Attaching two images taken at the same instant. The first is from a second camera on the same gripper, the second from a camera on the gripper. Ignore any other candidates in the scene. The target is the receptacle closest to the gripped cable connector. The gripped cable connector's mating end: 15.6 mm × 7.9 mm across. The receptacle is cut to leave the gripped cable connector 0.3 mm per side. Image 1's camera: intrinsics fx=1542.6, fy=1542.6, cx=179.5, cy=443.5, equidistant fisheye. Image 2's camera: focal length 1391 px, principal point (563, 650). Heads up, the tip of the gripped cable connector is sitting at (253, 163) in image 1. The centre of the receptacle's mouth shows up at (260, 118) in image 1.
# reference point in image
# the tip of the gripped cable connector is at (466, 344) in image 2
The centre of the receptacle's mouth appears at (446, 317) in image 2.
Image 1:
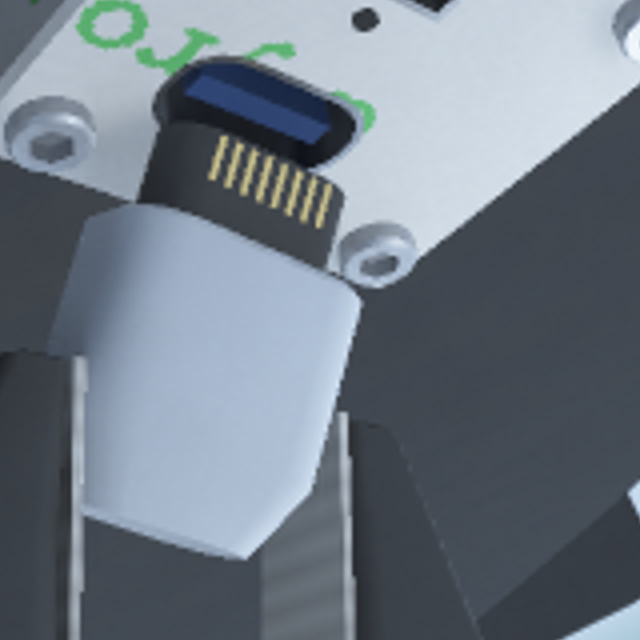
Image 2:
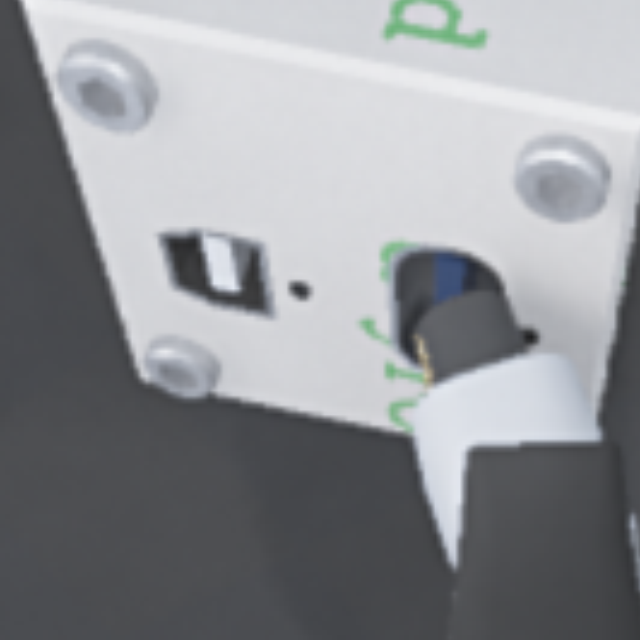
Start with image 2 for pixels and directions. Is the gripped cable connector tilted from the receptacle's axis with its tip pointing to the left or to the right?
left
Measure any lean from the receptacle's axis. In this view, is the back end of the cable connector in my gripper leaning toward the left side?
No
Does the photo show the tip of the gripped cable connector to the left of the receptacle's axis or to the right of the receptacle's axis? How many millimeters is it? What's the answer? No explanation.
right, 2.1 mm
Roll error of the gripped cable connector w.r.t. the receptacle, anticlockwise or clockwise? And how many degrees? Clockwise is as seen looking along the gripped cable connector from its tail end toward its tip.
anticlockwise, 5°
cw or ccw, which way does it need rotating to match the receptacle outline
cw
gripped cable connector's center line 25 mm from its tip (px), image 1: (162, 477)
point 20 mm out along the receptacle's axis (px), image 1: (299, 335)
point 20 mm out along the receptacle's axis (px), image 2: (391, 521)
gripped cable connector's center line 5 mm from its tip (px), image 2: (484, 396)
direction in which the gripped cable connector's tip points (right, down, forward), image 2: [-0.33, -0.90, 0.28]
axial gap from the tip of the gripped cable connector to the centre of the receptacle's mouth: 2.7 mm
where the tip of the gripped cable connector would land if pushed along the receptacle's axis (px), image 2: (472, 318)
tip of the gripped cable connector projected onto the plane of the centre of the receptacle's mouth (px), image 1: (248, 137)
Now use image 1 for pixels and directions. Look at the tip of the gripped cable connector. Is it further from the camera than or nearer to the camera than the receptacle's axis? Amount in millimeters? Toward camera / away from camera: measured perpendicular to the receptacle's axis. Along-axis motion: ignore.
further, 2.0 mm
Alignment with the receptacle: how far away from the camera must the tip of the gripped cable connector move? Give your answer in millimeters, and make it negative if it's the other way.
-2.0
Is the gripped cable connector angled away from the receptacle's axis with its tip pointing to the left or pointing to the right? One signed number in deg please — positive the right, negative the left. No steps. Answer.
25
